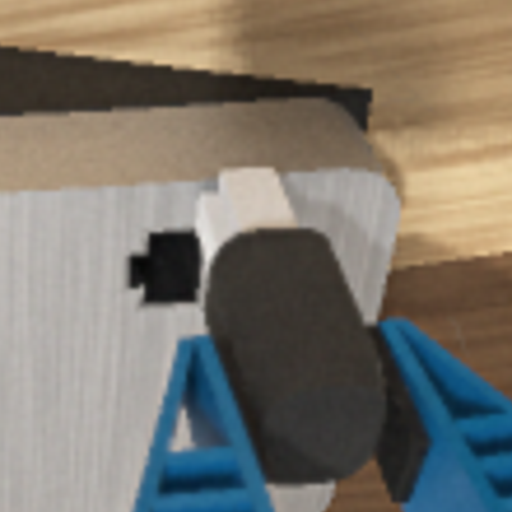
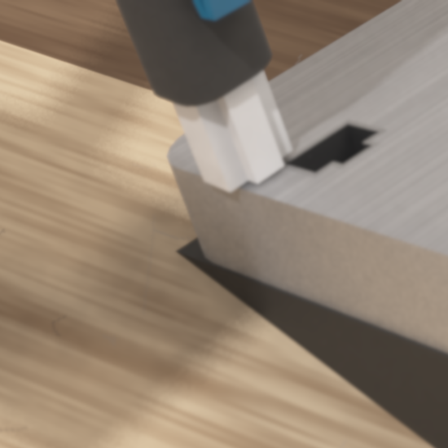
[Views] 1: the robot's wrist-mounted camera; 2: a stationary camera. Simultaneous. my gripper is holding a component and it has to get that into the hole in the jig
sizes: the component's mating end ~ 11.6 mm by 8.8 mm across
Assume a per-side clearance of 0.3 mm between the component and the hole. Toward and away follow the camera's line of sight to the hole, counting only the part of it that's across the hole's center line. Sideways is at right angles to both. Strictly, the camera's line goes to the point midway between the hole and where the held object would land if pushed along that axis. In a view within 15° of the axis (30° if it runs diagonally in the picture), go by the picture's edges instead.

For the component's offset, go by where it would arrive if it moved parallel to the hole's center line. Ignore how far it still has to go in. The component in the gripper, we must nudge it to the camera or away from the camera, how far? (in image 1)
Away from the camera, 6.3 mm.
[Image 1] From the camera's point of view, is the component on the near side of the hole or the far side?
The near side.
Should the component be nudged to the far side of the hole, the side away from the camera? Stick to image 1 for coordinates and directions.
Yes
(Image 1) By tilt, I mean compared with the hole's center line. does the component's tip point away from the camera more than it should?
yes
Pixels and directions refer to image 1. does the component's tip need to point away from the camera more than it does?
no
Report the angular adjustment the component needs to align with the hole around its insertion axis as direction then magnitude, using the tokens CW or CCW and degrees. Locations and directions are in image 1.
CCW 2
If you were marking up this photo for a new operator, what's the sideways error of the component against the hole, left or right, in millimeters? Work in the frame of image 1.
Right, 10.4 mm
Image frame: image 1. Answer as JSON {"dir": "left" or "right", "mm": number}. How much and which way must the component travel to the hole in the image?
{"dir": "left", "mm": 10.4}
